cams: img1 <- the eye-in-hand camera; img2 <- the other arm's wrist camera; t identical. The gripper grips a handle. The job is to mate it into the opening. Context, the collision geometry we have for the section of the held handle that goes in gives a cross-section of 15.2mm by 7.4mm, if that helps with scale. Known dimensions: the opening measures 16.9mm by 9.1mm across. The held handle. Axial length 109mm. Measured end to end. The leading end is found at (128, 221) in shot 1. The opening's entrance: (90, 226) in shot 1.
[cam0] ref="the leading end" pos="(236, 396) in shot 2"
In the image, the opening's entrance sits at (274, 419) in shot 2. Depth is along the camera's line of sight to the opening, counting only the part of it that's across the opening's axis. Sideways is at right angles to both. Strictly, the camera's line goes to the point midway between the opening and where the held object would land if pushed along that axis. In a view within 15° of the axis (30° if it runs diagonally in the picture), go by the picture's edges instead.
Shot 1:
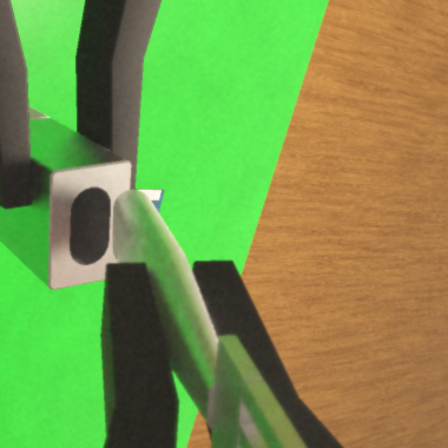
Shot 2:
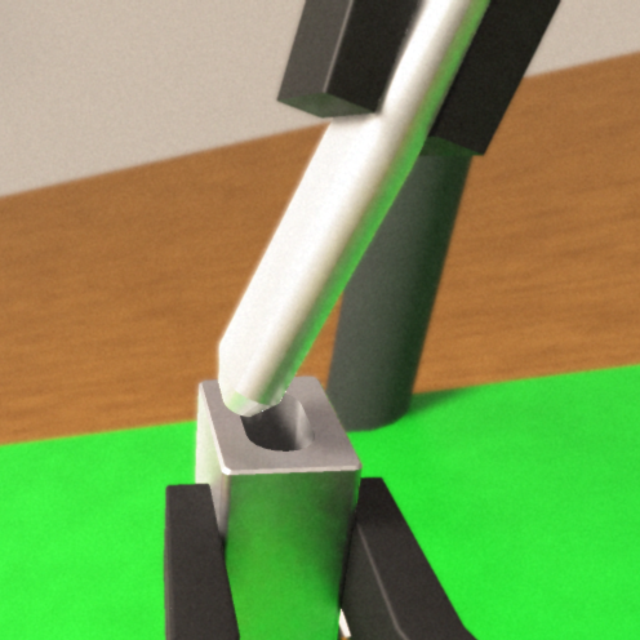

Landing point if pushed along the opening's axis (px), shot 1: (116, 212)
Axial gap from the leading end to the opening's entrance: 5 mm
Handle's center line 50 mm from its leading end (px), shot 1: (183, 329)
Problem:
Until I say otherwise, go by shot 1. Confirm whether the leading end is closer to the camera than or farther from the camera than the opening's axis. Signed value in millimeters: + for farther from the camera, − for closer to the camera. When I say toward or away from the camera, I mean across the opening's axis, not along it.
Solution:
3
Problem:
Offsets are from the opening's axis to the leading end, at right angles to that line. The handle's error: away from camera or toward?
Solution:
Away from the camera.
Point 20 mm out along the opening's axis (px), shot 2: (286, 280)
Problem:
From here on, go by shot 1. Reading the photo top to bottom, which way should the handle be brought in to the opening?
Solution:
Toward the bottom
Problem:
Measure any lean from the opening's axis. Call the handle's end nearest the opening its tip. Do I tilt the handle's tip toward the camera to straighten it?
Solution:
Yes.
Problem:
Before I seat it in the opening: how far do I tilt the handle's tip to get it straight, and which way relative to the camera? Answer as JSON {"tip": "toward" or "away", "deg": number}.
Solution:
{"tip": "toward", "deg": 19}
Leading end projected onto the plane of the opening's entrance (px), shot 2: (234, 428)
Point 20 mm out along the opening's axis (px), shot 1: (142, 265)
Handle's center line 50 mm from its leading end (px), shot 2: (443, 6)
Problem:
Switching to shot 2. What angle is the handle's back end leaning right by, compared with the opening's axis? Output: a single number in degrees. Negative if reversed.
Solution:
22
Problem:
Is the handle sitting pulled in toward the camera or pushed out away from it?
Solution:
Pulled in toward the camera, 3 mm.
